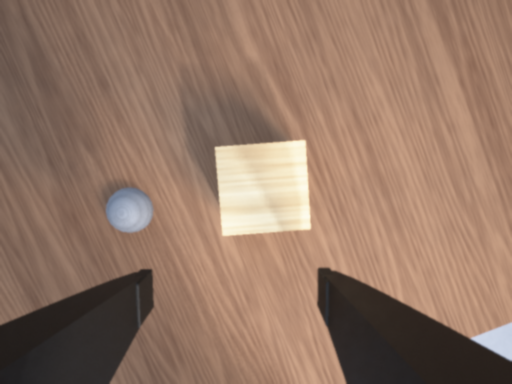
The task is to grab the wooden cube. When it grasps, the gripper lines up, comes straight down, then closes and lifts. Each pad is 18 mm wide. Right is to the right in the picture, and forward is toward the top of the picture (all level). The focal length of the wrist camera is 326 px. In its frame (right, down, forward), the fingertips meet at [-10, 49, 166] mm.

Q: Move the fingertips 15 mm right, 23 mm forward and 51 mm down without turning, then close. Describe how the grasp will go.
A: It's held firmly, and lifts cleanly.

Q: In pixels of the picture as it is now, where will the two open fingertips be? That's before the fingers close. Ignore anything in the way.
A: [199, 223] and [326, 222]

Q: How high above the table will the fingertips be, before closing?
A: 27 mm

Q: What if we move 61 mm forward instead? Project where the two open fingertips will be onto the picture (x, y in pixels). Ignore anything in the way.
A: [149, 167] and [319, 165]

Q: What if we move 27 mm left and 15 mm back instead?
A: [101, 316] and [264, 314]
